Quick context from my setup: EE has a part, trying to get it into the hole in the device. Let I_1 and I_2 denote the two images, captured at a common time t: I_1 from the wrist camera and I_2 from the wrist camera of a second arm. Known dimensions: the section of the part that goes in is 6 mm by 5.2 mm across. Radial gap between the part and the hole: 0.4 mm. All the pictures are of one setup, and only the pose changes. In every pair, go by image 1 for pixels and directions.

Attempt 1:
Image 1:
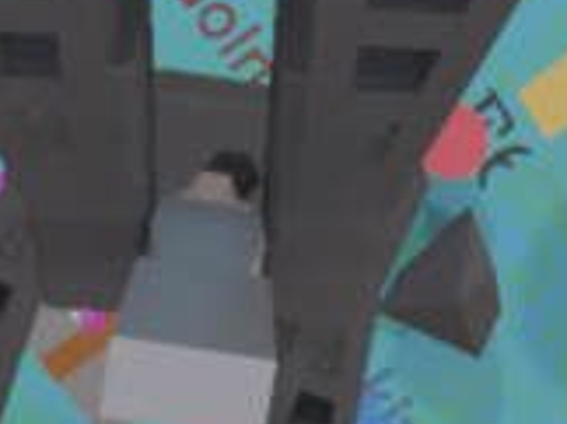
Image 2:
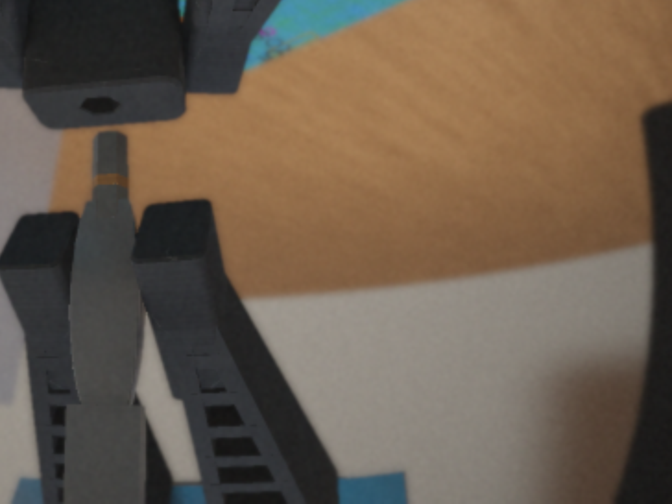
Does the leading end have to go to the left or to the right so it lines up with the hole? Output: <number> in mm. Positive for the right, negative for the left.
+2.1
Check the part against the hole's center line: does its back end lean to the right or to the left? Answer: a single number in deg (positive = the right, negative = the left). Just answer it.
+0.4
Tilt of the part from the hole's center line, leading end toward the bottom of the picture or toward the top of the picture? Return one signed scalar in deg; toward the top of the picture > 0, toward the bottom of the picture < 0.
-0.1
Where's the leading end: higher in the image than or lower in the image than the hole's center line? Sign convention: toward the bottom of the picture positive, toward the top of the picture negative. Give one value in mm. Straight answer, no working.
+0.8
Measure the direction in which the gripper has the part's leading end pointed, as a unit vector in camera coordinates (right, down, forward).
[0.06, -0.22, 0.97]

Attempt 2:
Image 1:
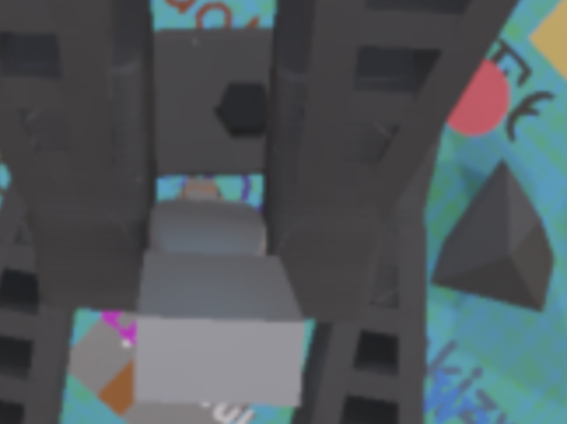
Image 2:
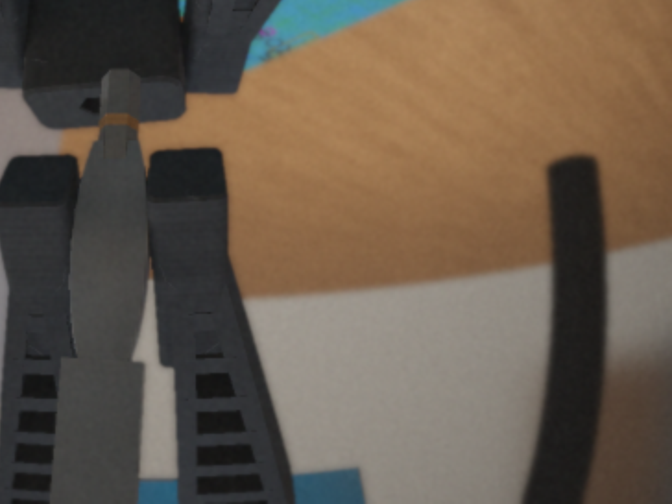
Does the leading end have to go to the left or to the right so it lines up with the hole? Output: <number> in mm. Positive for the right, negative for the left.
+5.1
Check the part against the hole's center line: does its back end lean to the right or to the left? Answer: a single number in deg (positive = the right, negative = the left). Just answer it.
+3.1
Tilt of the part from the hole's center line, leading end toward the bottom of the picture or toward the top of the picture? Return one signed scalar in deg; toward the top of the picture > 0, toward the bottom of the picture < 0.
-0.1
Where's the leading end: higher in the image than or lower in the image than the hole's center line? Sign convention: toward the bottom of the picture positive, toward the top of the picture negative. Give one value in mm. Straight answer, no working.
+10.0
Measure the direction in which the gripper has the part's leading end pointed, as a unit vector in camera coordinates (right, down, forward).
[0.01, -0.18, 0.98]

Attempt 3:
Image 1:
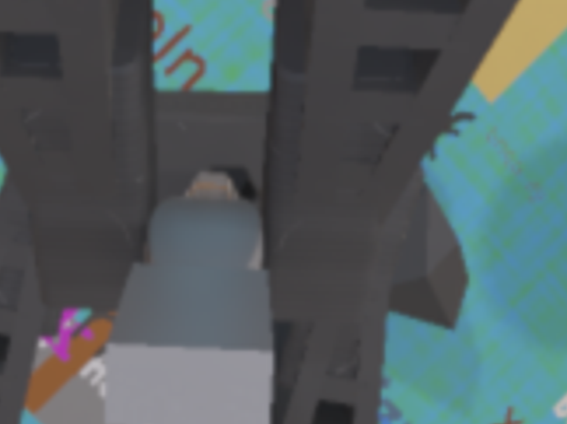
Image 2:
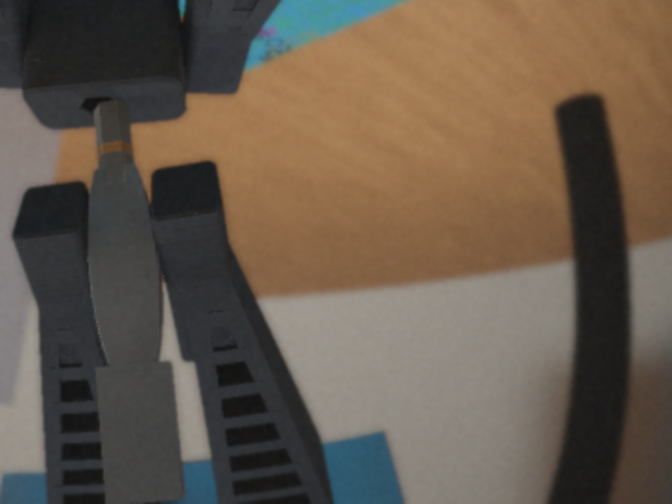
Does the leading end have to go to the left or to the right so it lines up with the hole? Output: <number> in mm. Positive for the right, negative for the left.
+1.8
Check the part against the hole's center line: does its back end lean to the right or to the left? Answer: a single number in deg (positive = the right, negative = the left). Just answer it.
-5.0
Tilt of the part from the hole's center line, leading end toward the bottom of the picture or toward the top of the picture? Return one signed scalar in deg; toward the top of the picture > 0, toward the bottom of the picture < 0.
-0.3
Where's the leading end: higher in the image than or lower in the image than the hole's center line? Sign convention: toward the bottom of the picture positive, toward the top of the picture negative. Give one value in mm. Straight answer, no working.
-0.1
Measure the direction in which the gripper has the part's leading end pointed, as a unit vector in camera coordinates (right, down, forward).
[0.06, -0.22, 0.97]
